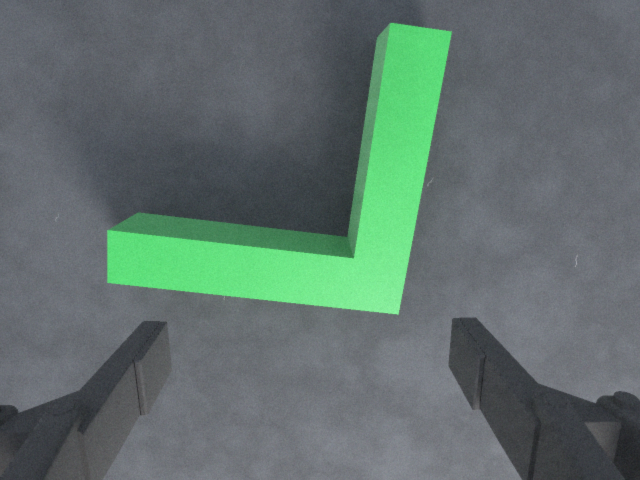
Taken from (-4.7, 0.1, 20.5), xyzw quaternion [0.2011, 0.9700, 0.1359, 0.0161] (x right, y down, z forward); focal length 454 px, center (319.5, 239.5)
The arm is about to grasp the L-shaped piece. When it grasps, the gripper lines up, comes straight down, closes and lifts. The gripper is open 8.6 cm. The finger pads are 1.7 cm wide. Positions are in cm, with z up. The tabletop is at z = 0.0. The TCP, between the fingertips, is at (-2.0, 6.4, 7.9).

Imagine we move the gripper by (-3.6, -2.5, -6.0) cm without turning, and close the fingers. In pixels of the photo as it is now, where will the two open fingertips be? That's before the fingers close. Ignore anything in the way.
(262, 191) and (470, 190)

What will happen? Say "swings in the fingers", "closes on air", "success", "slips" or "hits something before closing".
success

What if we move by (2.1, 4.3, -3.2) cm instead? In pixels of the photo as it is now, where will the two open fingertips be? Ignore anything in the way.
(197, 413) and (410, 409)

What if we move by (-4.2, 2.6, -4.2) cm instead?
(326, 309) and (537, 307)

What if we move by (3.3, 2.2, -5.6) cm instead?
(164, 351) and (358, 348)

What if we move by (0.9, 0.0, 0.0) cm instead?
(145, 355) and (423, 352)

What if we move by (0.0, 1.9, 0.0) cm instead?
(198, 394) and (468, 389)

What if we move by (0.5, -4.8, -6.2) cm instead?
(148, 179) and (357, 178)

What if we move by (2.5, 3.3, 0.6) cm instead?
(143, 469) and (413, 463)

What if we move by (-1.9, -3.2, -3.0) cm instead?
(199, 208) and (445, 206)
